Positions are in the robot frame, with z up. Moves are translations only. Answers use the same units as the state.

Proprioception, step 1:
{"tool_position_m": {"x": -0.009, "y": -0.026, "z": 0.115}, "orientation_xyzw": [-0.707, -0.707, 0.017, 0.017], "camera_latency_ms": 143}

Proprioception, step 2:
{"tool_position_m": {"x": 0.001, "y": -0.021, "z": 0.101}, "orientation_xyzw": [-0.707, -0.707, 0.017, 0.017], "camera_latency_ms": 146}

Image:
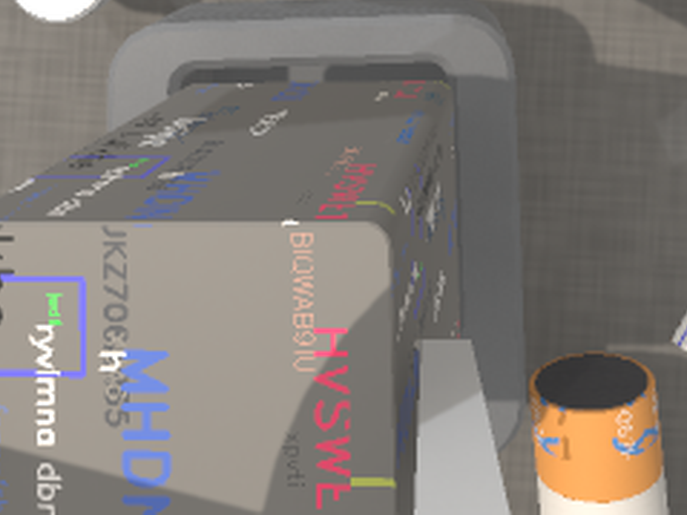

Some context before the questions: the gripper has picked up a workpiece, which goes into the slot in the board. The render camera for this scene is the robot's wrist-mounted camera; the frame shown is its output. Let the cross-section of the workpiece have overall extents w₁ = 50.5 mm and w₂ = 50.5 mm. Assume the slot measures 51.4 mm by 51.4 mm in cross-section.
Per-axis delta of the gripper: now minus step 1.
{"x": 0.010, "y": 0.005, "z": -0.014}
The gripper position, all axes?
{"x": 0.001, "y": -0.021, "z": 0.101}
